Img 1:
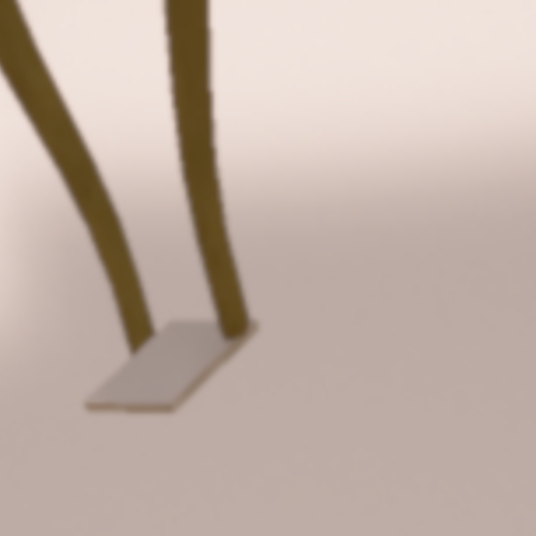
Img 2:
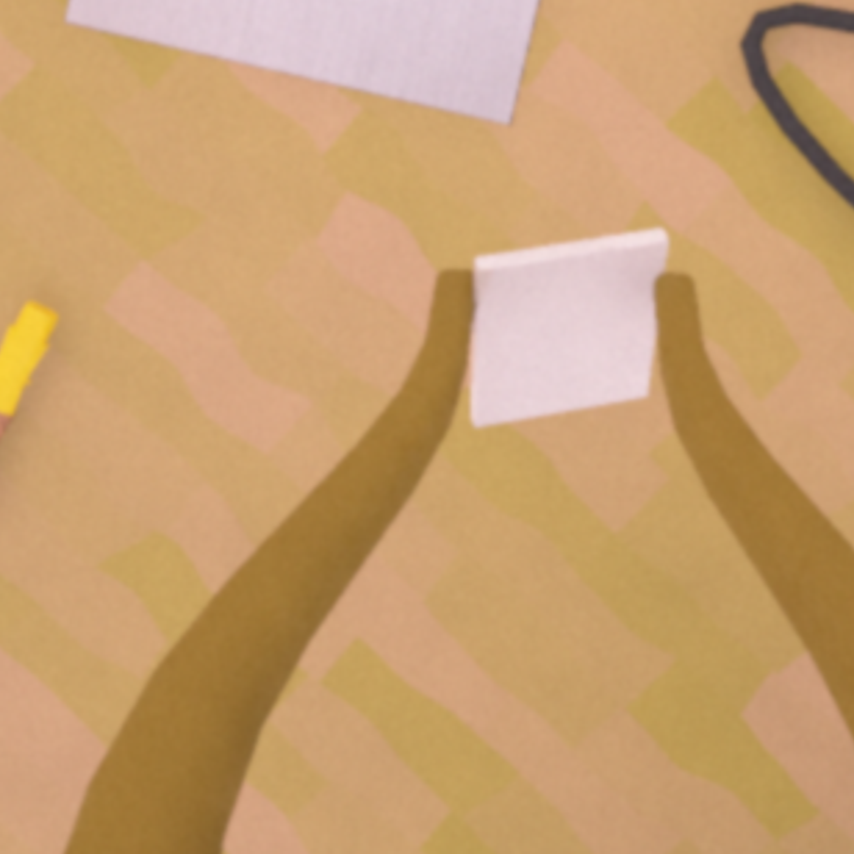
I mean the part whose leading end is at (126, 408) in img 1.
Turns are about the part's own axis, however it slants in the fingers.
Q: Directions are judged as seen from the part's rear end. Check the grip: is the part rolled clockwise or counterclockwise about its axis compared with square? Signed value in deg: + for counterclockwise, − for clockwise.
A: 15.2
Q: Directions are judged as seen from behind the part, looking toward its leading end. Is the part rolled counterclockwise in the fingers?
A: yes
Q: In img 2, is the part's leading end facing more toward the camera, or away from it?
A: away
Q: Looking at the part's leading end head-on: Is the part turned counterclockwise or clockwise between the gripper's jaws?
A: clockwise
